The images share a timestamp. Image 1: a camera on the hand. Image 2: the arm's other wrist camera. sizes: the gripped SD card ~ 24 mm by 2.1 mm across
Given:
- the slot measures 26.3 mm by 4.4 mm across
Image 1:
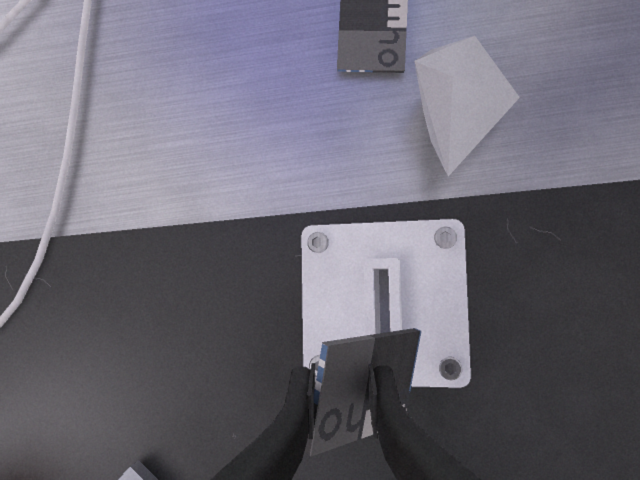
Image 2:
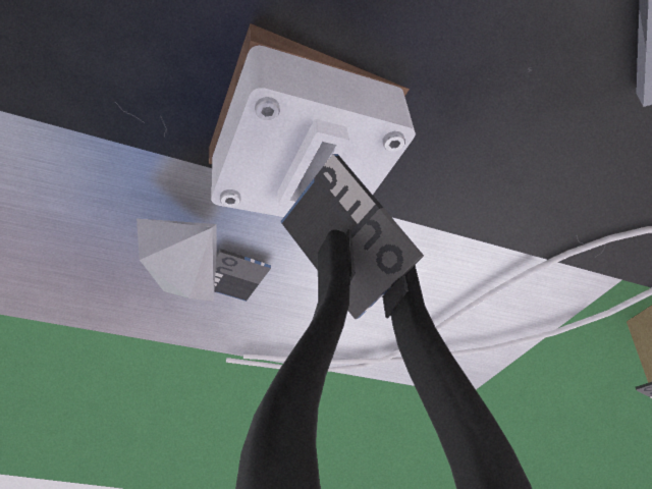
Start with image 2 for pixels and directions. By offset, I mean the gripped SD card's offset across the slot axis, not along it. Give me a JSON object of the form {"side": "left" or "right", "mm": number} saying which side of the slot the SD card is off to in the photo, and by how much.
{"side": "left", "mm": 1.6}
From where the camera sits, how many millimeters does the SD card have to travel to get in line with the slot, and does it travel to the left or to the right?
1.6 mm, to the right
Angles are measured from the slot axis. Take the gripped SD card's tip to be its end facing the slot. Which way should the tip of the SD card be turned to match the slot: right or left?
Right
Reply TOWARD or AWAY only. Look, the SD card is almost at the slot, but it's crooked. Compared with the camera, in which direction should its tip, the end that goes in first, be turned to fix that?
AWAY
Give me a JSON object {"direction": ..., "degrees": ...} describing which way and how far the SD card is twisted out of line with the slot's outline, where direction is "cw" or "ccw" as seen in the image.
{"direction": "cw", "degrees": 15.4}
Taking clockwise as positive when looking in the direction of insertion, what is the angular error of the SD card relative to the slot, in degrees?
15.4°
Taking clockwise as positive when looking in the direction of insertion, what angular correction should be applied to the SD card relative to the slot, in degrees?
-15.4°
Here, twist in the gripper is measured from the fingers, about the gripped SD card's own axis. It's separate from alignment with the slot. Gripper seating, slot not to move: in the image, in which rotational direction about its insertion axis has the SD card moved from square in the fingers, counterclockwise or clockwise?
Clockwise
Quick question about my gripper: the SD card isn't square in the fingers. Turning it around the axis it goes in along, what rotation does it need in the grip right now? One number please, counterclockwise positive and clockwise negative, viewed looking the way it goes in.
14.5°
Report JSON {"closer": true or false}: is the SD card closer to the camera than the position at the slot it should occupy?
{"closer": true}
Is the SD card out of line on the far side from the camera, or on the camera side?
On the camera side, 16.6 mm.
